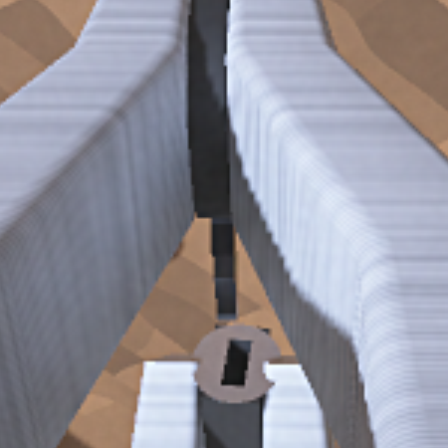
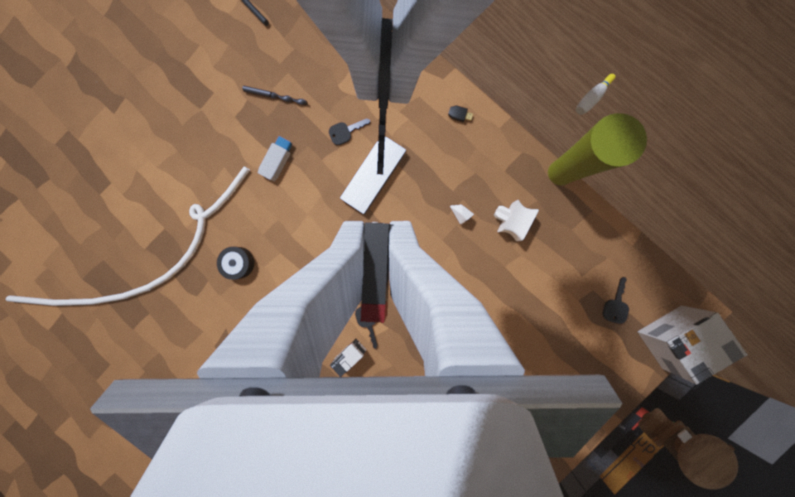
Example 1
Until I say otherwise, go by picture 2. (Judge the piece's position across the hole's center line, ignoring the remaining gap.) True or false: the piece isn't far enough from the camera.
True
